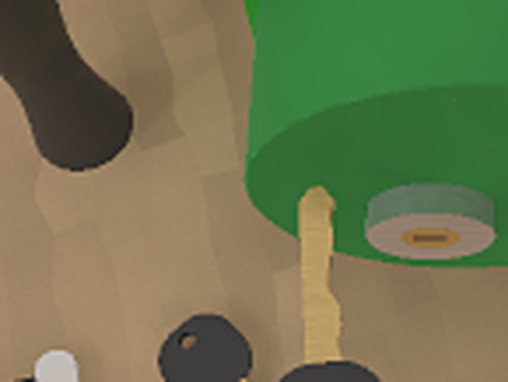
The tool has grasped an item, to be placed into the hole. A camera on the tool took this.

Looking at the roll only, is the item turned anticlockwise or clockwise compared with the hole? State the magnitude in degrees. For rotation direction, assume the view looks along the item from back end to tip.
Unclear from this view: somewhere between 23° clockwise and 23° anticlockwise. I'd look again from closer, or from another side.
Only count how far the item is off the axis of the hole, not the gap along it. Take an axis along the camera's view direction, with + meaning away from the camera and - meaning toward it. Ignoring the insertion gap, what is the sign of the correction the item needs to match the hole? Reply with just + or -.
+
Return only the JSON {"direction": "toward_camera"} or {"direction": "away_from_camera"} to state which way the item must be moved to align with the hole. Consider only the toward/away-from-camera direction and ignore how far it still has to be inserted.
{"direction": "away_from_camera"}
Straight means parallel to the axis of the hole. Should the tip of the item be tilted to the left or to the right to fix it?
The tip should be tilted to the right.
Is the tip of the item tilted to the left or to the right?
The tip is tilted to the left.
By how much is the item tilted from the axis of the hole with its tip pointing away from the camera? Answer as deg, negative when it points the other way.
4
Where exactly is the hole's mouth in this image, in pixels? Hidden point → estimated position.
[430, 237]
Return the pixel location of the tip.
[316, 189]
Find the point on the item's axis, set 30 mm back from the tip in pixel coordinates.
[324, 345]
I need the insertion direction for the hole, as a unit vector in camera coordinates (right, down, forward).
[0.01, -0.93, 0.36]
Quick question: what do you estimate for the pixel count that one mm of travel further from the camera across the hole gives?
1.7
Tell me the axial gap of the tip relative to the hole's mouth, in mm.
0.3 mm
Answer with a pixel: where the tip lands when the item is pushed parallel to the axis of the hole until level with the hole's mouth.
[316, 187]
